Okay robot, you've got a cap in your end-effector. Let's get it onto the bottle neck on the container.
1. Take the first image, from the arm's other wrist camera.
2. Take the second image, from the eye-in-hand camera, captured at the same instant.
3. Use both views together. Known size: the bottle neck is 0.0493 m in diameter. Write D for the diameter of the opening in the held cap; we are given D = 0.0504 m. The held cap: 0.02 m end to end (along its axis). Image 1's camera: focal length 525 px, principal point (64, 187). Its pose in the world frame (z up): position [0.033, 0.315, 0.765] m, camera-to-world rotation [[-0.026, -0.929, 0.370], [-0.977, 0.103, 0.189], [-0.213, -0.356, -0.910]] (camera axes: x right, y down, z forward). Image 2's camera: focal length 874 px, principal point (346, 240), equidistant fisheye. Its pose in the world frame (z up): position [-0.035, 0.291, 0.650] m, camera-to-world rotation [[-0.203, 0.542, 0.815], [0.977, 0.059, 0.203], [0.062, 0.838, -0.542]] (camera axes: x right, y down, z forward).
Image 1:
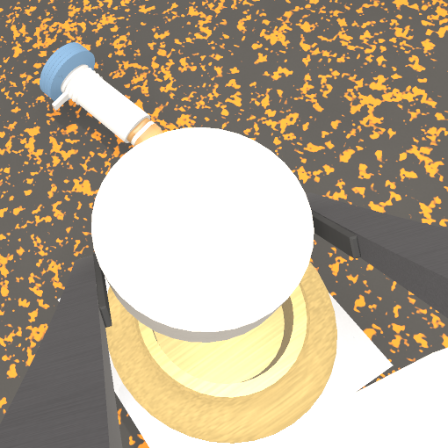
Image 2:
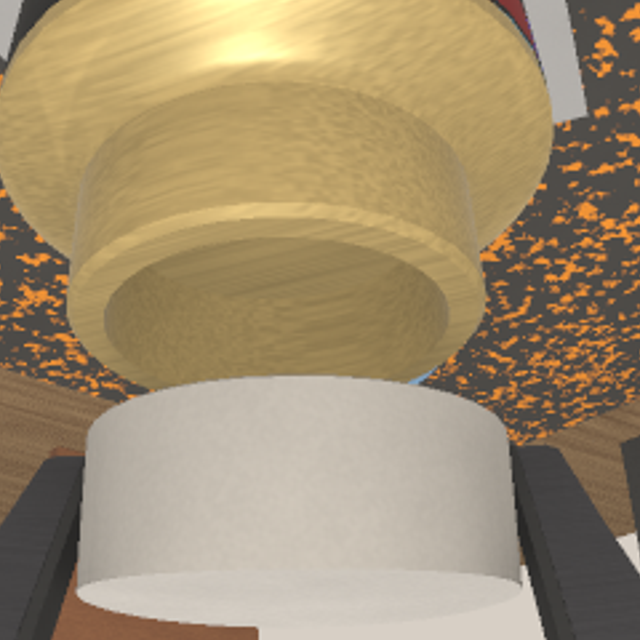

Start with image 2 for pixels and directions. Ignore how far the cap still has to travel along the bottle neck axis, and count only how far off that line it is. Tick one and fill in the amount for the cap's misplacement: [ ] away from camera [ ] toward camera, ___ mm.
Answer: Away from camera, 18 mm
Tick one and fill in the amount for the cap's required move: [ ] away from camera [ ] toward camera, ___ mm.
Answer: Toward camera, 18 mm
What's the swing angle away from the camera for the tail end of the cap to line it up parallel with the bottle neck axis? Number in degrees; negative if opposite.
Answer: -2
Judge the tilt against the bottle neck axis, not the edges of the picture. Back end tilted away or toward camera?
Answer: away
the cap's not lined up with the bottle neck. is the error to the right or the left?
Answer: to the right
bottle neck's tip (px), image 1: (218, 309)
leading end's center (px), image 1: (195, 244)
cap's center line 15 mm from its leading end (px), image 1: (197, 228)
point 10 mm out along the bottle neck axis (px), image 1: (220, 304)
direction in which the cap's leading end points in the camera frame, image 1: [0.19, 0.39, 0.90]
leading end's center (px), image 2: (297, 453)
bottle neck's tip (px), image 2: (276, 331)
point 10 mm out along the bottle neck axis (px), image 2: (279, 411)
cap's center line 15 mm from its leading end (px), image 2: (298, 565)
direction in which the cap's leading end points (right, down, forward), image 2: [-0.03, -0.85, 0.52]
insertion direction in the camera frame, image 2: [-0.06, -0.84, 0.54]
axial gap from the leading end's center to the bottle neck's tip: 9 mm
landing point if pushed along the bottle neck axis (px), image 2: (295, 391)
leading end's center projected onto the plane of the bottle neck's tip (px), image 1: (194, 252)
